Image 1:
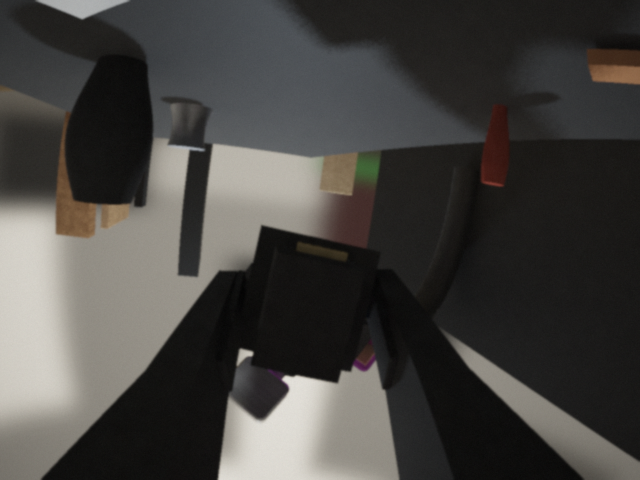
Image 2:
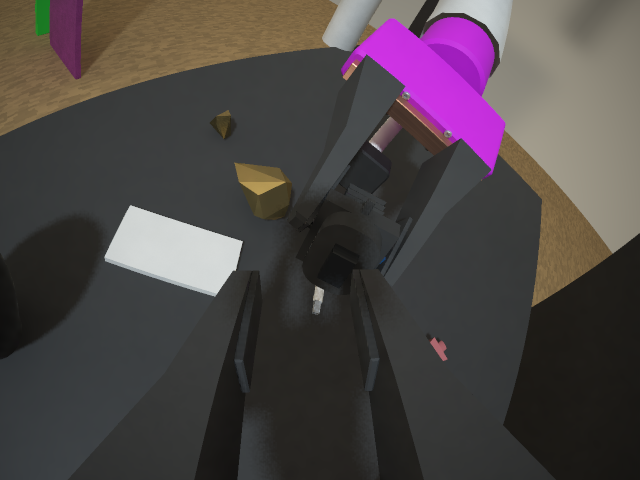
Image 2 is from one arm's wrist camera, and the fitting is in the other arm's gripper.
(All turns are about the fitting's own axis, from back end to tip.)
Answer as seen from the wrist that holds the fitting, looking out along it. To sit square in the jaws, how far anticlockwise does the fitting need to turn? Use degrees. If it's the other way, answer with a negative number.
13
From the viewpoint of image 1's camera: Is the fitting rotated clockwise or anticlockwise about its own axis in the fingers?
Clockwise
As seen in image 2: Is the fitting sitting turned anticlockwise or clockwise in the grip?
Anticlockwise
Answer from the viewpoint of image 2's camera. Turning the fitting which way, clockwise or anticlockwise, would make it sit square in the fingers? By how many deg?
Clockwise, 13°
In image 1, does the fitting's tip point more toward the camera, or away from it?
Away
